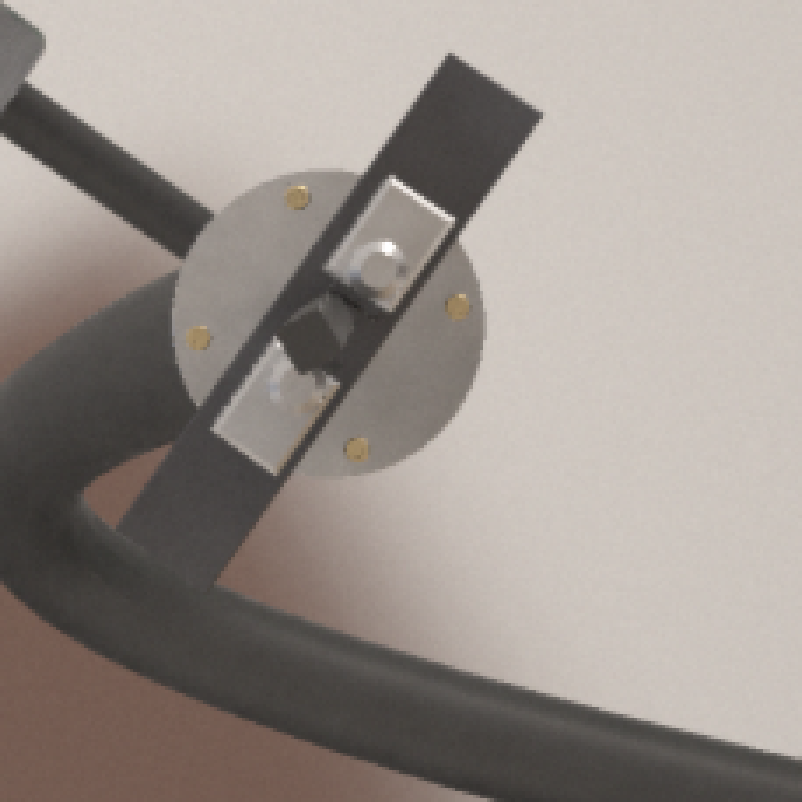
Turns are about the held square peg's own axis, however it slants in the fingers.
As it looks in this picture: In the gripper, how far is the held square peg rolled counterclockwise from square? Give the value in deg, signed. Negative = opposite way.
-25

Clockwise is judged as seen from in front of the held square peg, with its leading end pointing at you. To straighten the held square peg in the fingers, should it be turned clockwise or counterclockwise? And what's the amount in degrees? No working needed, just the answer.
counterclockwise, 25 degrees

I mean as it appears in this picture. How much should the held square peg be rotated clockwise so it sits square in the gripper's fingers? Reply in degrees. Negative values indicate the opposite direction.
-25

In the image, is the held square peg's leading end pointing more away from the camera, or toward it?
toward
